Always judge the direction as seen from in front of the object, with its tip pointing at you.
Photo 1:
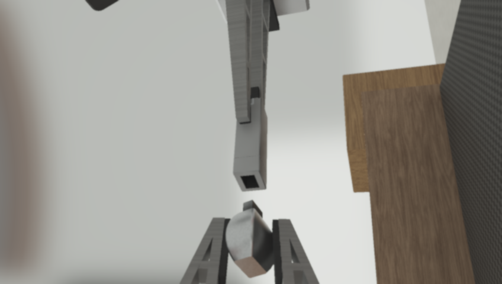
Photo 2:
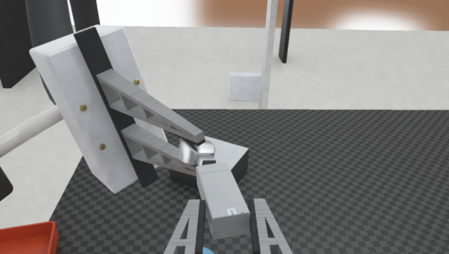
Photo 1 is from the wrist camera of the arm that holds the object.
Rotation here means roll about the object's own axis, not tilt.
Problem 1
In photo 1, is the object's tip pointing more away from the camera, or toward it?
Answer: Away

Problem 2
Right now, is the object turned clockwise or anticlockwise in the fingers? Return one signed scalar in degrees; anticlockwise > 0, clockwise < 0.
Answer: -30
